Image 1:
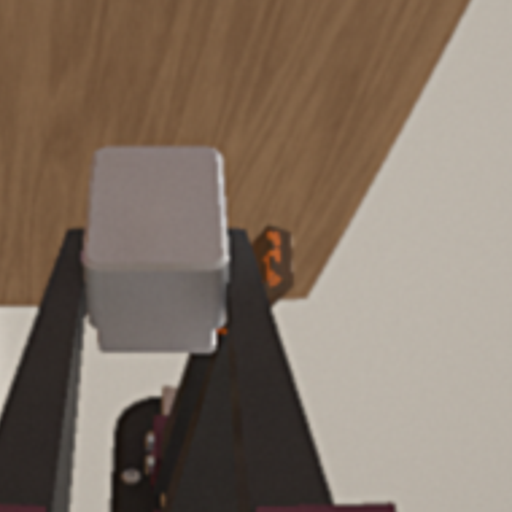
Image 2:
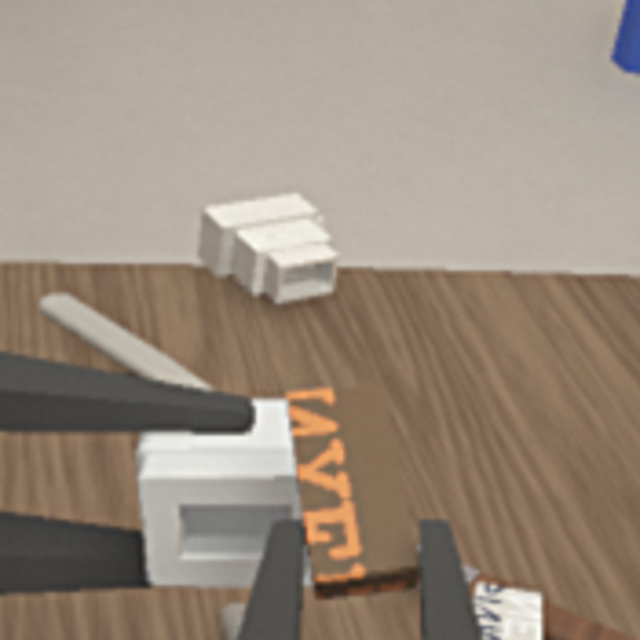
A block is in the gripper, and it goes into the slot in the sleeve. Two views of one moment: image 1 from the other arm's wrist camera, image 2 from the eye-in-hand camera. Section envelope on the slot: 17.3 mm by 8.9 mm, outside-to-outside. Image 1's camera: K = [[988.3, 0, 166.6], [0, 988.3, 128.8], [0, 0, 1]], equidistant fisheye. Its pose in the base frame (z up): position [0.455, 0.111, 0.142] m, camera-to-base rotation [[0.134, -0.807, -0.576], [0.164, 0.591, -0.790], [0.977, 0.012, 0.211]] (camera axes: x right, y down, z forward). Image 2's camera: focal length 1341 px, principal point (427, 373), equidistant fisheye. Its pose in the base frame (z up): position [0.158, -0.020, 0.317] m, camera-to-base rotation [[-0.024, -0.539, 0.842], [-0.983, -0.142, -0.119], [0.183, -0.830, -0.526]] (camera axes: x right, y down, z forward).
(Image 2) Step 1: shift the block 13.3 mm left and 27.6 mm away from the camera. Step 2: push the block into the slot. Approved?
No. Swing the block's tail end 11° left and 25° towards the camera, pivoting on its tip. Then make that move, and guide it straight in.

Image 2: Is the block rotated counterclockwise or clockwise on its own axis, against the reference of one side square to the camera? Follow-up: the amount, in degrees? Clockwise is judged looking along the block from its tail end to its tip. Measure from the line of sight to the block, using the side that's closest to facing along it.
Clockwise, 6°

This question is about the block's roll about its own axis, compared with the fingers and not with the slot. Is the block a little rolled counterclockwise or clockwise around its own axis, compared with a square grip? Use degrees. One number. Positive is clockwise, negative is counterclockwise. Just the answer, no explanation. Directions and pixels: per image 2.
2

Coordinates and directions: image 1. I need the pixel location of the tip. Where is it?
(282, 253)

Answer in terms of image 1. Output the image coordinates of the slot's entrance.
(156, 295)

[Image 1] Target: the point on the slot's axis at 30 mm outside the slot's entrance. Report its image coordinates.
(157, 392)

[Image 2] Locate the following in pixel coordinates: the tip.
(335, 398)

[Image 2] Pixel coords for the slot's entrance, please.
(234, 532)

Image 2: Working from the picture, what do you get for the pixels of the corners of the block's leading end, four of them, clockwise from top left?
(289, 392), (380, 383), (379, 403), (290, 413)

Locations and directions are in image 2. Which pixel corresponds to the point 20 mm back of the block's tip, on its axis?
(354, 512)

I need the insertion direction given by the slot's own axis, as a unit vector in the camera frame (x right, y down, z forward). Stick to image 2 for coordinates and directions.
[-0.05, -0.42, 0.91]

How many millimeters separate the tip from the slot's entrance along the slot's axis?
4.7 mm

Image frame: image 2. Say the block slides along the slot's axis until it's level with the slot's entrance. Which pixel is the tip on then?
(335, 384)

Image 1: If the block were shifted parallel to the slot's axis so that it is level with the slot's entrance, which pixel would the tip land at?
(283, 236)

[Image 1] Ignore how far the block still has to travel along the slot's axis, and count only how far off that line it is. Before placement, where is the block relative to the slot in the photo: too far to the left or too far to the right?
It's too far to the right.
